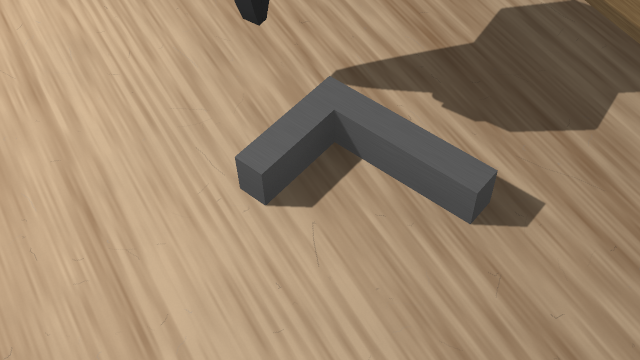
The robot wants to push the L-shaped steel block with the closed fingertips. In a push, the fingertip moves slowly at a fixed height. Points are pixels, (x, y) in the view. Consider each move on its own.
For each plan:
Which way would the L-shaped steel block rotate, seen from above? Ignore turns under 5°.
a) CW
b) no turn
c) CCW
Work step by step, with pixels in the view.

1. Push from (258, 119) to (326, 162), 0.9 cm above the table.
Center of mass: (358, 147)
Looking along the push, its line passes 1.8 cm right of the center of mass.
Pushing on the right turns it counterclockwise.
Answer: c

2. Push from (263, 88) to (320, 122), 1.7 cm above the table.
Center of mass: (358, 147)
The line of the push goes through the center of mass.
That leaves almost no lever to turn it.
Answer: b
